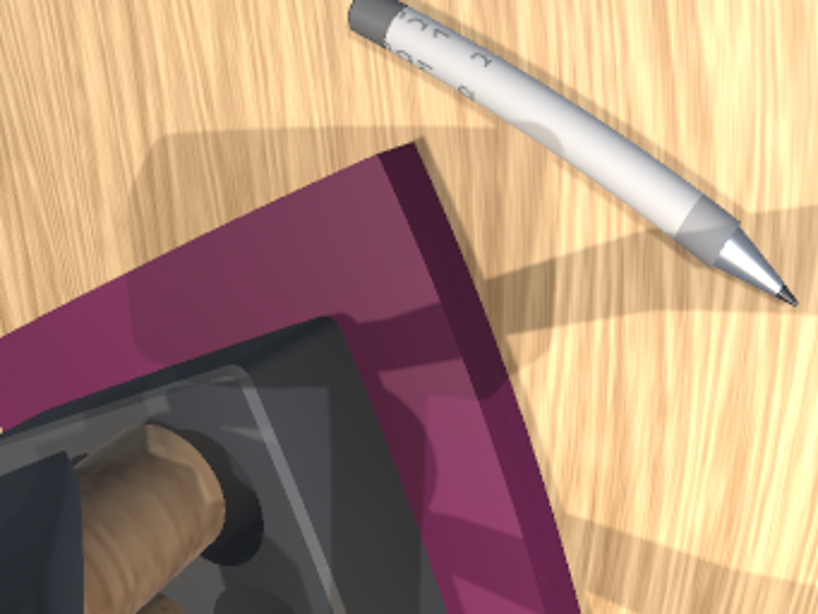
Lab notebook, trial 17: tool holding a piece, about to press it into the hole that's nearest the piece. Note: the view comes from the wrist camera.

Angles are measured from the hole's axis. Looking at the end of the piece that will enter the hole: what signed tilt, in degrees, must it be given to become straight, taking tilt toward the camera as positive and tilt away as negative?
4.0°
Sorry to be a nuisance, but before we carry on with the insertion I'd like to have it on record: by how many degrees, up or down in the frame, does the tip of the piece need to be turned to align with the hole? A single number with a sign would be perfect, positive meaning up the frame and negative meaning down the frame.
-5.8°
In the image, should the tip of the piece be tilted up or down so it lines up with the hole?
down
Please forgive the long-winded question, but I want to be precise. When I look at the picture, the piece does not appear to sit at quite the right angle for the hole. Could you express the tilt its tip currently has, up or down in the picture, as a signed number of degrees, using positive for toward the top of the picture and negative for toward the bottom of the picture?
+5.8°
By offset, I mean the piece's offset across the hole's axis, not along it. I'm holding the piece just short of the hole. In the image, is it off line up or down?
up
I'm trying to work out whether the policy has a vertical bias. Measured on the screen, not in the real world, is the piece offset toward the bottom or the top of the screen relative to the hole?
Top
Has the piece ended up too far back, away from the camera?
Yes
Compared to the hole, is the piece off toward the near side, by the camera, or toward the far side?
Toward the far side, 2 mm.
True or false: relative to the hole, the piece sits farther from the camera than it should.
True
